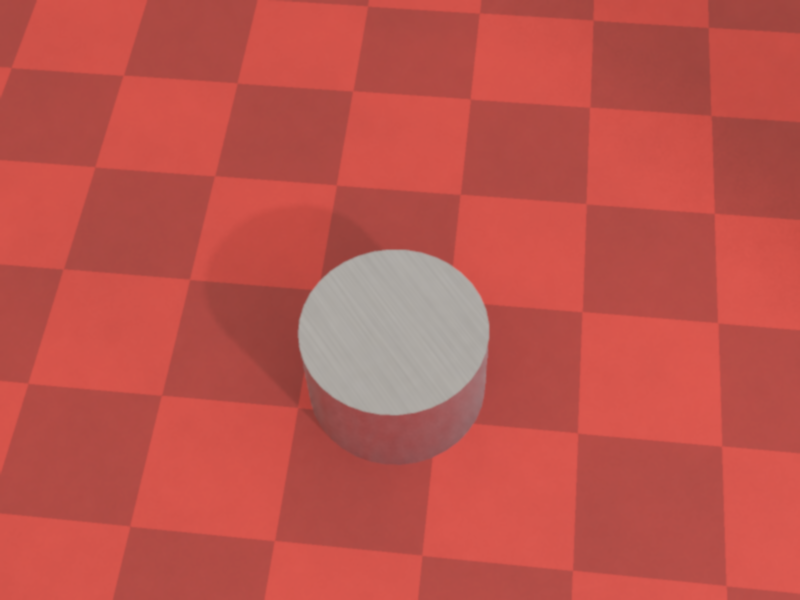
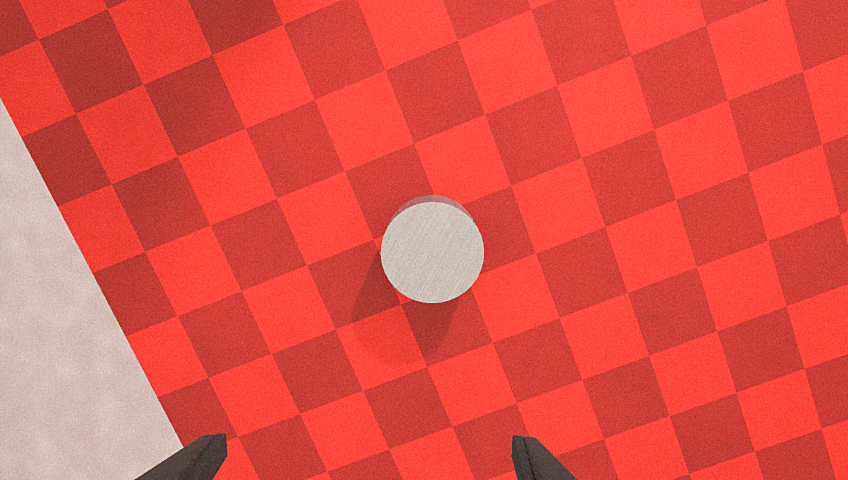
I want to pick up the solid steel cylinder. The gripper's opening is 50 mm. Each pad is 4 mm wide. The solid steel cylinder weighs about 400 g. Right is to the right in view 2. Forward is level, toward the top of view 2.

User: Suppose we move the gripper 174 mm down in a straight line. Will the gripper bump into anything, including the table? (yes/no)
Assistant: yes
